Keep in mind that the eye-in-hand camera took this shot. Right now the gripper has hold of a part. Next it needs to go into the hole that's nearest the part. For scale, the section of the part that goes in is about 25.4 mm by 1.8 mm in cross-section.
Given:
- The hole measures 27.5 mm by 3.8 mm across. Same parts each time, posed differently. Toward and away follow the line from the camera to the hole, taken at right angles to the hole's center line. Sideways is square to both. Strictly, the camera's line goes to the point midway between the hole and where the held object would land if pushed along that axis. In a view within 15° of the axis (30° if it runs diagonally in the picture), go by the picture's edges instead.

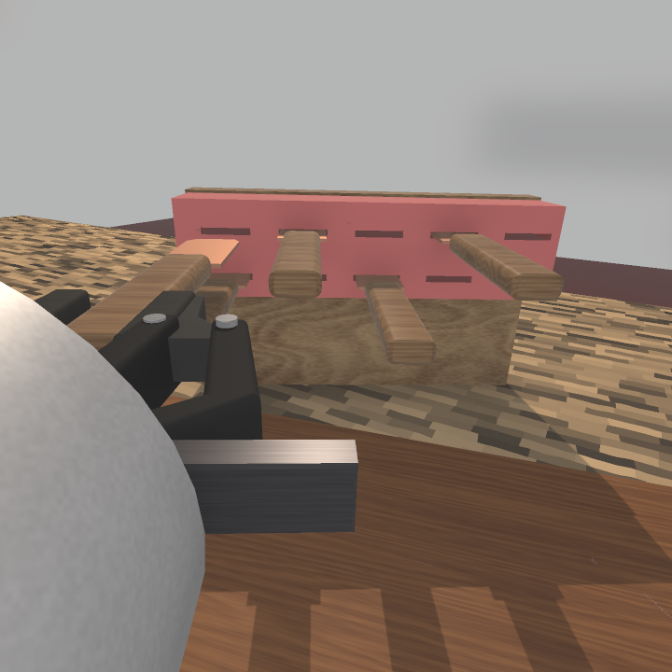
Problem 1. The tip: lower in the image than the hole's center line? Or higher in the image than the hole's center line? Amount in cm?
0.0 cm

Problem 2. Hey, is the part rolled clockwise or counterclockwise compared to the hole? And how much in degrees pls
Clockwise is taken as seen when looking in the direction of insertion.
0 degrees

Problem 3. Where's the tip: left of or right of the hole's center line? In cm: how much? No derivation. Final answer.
0.0 cm

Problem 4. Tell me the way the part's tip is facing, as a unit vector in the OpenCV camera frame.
[-0.04, -0.38, 0.92]

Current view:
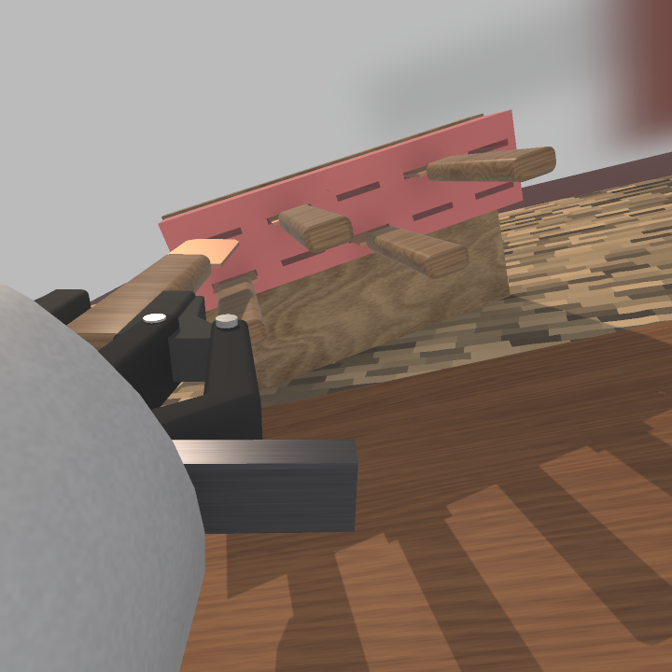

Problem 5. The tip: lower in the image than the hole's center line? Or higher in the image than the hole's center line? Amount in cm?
higher, 0.3 cm

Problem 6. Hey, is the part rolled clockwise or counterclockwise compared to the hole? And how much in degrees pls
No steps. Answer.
clockwise, 18 degrees

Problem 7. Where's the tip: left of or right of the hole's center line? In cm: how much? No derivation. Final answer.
left, 0.1 cm

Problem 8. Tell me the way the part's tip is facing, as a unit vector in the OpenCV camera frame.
[-0.04, -0.38, 0.92]

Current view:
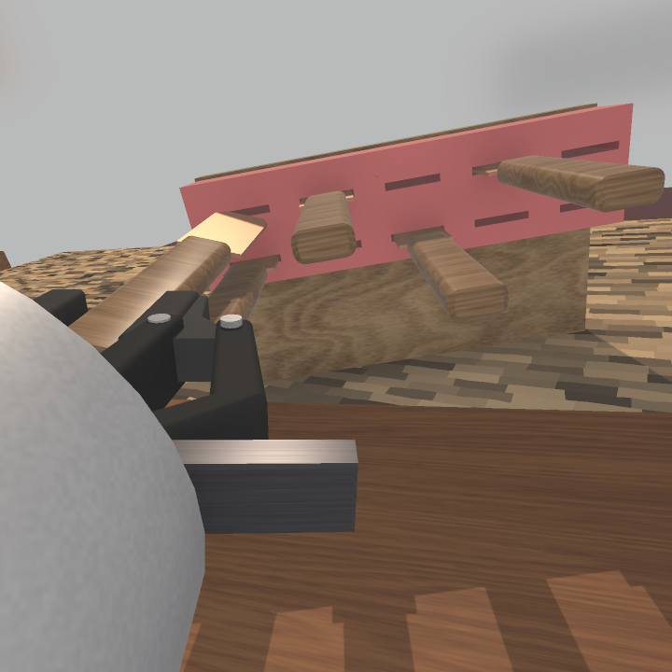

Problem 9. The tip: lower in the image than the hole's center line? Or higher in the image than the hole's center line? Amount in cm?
0.0 cm

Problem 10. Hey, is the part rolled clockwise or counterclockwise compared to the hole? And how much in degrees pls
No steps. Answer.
clockwise, 21 degrees

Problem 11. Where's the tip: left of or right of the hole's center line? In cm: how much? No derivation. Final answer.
right, 0.2 cm

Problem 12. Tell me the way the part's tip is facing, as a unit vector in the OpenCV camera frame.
[0.08, -0.47, 0.88]

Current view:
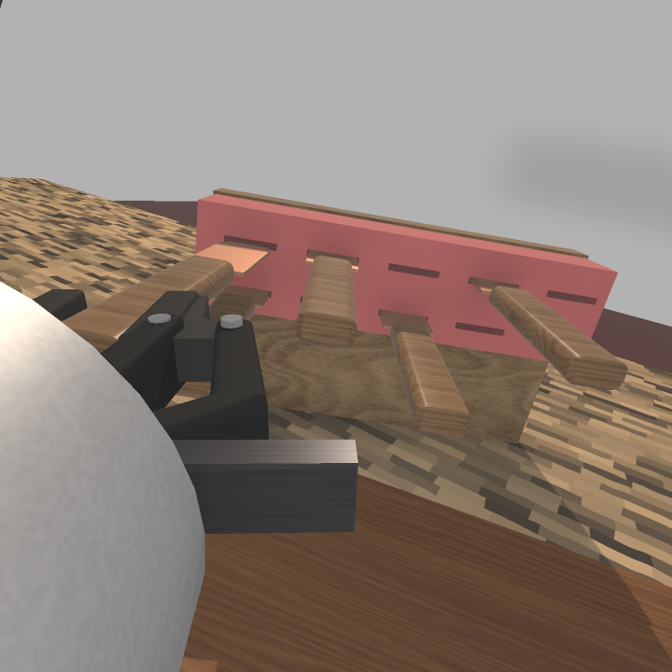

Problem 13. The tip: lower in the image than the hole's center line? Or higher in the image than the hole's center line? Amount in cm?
0.0 cm

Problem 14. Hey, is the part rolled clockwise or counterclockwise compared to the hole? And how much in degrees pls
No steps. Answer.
0 degrees

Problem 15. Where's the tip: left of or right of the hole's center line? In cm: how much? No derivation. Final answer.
0.0 cm

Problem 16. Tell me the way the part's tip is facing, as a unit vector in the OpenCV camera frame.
[0.09, -0.36, 0.93]

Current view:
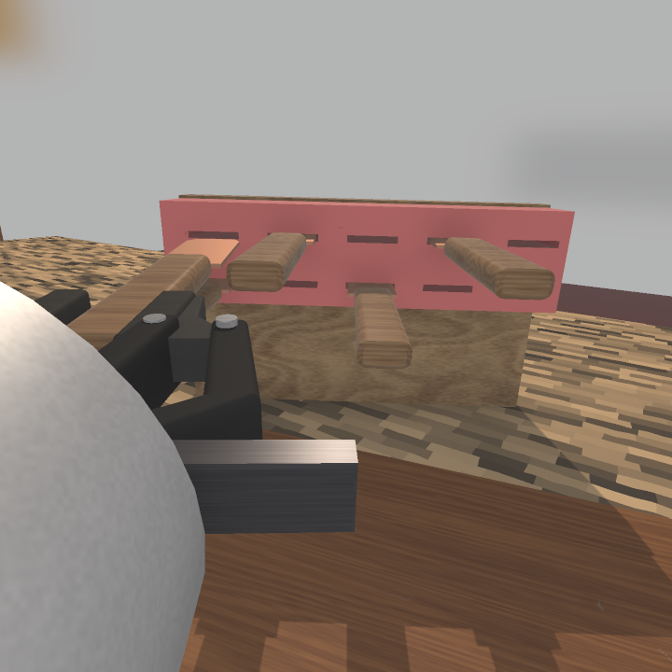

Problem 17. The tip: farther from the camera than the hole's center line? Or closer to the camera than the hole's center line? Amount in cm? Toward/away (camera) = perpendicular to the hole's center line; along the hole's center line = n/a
closer, 0.6 cm

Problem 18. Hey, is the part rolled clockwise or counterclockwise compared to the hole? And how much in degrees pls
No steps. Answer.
0 degrees

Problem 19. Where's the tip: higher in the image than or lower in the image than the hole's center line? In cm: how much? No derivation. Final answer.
lower, 0.3 cm

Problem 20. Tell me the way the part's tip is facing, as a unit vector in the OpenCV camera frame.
[-0.04, -0.38, 0.92]

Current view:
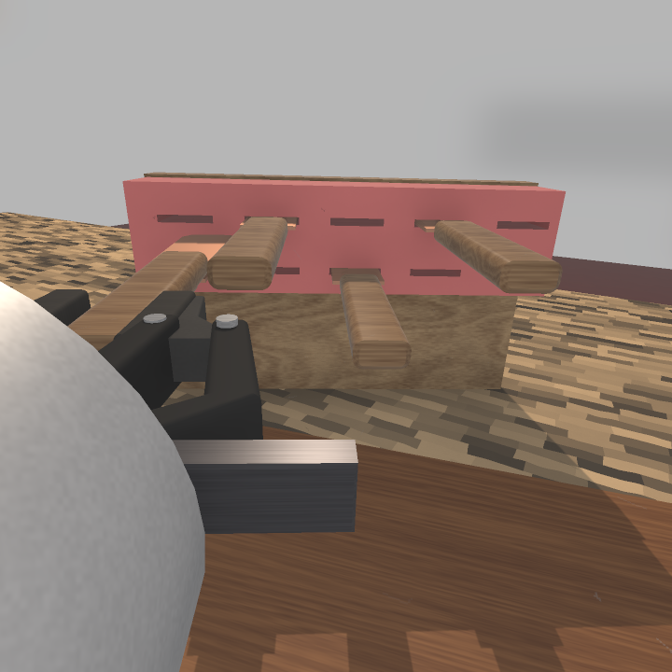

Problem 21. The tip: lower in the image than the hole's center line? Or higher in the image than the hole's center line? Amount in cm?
lower, 0.8 cm

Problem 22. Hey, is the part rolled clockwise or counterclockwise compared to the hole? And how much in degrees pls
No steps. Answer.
0 degrees

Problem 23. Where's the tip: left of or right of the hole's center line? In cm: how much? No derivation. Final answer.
right, 1.3 cm

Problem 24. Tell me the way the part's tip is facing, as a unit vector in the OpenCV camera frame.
[-0.06, -0.40, 0.92]

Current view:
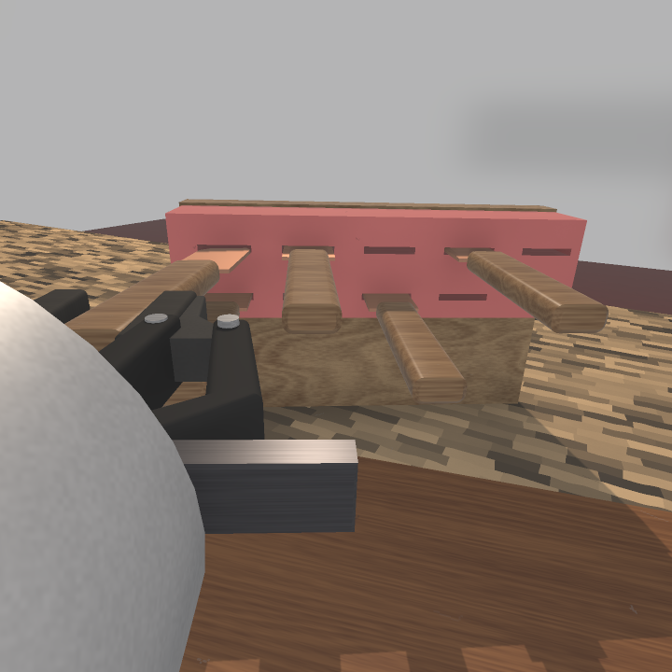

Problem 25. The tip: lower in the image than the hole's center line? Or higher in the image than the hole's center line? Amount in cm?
0.0 cm

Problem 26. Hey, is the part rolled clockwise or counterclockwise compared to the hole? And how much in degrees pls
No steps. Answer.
counterclockwise, 2 degrees

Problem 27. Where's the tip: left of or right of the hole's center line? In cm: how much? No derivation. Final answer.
right, 0.3 cm

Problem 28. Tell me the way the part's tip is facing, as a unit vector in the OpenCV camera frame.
[0.00, -0.34, 0.94]

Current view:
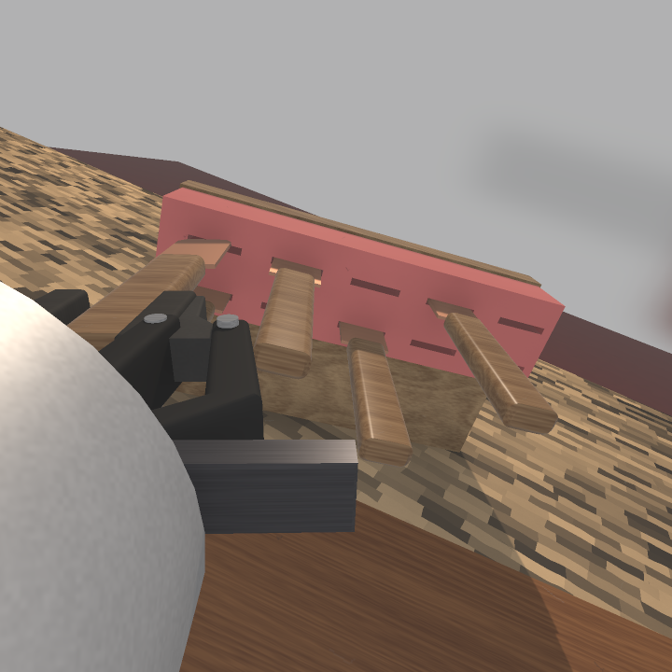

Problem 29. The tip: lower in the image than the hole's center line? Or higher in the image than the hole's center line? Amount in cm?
higher, 0.3 cm

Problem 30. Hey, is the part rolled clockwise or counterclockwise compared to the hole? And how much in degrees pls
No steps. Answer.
counterclockwise, 13 degrees

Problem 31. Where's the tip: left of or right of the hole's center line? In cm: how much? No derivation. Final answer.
left, 0.3 cm

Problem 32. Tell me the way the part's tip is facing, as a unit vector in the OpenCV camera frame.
[-0.07, -0.38, 0.92]
